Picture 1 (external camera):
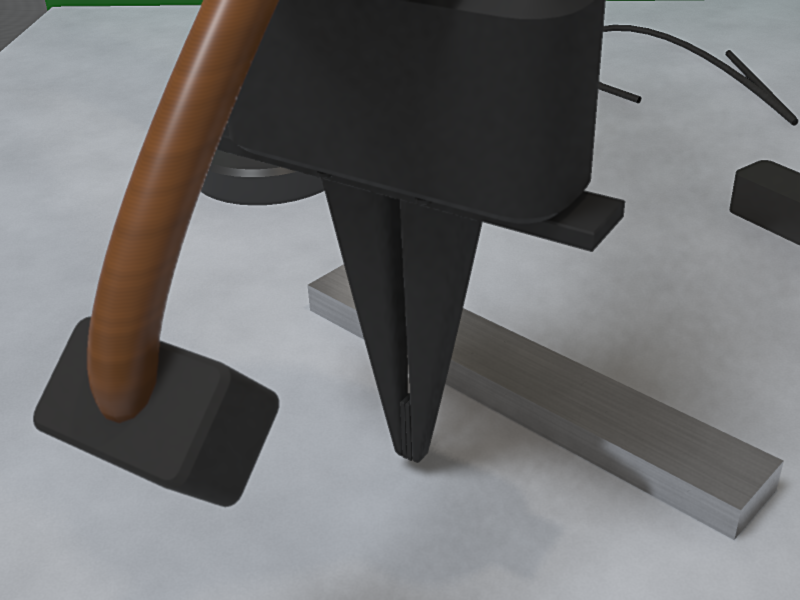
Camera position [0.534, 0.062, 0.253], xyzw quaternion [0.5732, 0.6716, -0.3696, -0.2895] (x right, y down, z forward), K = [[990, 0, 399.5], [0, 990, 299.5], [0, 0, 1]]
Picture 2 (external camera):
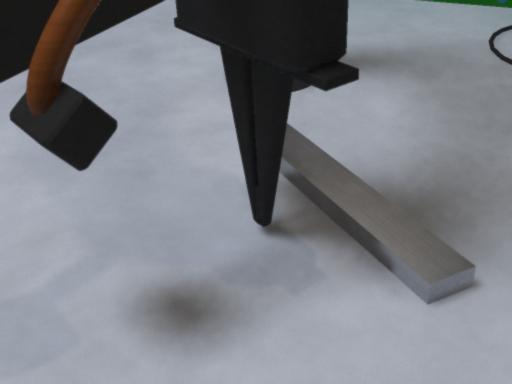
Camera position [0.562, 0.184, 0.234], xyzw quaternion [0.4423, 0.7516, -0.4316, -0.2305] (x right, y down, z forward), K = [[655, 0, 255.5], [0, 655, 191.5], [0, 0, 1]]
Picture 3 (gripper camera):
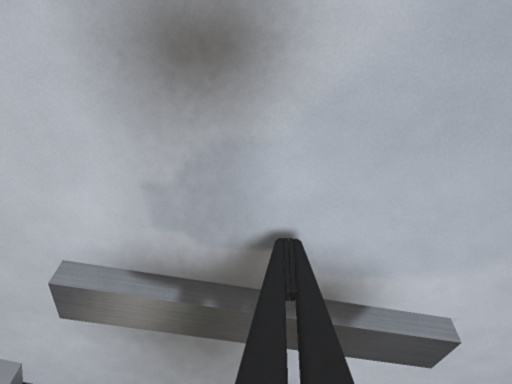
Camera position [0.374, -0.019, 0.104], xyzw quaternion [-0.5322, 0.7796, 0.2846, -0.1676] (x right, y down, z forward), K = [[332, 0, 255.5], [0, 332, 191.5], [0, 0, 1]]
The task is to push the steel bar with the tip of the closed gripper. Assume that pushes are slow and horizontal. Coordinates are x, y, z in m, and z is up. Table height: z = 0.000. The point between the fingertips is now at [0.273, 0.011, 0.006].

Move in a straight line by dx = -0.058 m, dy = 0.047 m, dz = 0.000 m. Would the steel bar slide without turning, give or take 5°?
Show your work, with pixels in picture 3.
The push goes from [287, 242] to [241, 328].
In picture 3, it goes mostly down.
The center of mass is at [260, 318].
The push's line passes left of the center of mass.
Pushing down, left of the center of mass, turns it counterclockwise.
Answer: No

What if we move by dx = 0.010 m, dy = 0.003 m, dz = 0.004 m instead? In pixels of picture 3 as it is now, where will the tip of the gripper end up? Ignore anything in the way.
[272, 234]

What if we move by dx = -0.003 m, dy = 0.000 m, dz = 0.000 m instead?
[290, 247]
